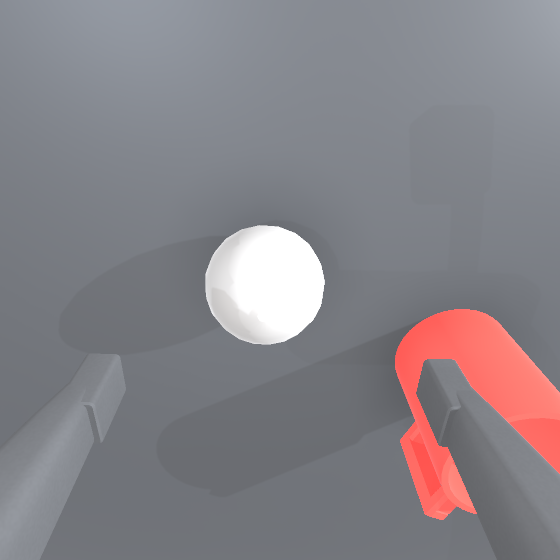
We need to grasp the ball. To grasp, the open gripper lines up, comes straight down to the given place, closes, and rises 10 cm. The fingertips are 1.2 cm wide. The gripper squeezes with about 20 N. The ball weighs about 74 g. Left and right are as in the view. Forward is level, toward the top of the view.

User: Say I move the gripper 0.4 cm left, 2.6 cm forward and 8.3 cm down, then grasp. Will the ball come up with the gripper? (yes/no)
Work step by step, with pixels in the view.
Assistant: Open fingertips: (164, 204) and (363, 209)
Their height above the table: 4.0 cm
Way in: clear.
Between the pads: nothing. They close 1.0 cm to the side of it.
Answer: no

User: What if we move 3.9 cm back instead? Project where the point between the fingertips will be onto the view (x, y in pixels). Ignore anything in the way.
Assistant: (273, 461)
